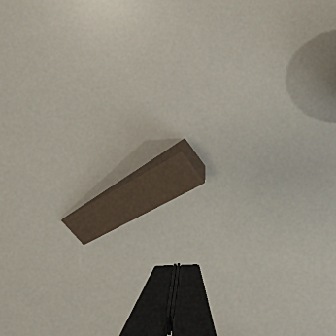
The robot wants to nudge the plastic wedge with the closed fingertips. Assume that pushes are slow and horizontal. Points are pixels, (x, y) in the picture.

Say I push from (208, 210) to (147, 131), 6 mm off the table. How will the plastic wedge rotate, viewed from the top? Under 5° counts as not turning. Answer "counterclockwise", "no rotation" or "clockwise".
counterclockwise
